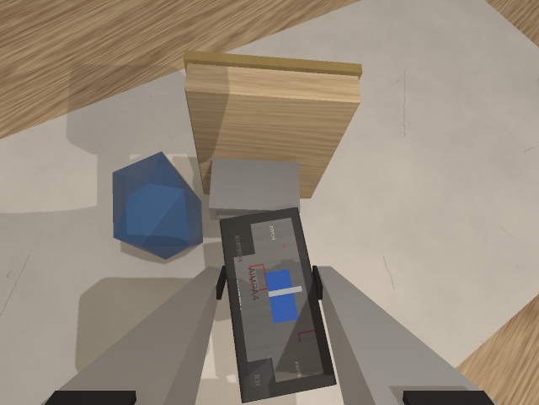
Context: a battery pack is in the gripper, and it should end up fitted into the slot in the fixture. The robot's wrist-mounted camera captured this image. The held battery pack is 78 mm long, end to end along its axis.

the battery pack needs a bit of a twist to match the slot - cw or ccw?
cw
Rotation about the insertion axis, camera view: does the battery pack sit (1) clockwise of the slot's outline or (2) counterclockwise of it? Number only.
2
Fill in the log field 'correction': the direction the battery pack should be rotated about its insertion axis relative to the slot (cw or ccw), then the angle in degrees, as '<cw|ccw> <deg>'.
cw 5.7
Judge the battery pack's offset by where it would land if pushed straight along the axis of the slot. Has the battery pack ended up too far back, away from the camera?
No
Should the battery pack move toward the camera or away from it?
away
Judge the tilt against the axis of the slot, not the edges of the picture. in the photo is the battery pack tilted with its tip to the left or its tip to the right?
left
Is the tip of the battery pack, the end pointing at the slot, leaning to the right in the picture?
No
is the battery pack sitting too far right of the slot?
yes
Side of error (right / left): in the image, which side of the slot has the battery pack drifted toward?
Right
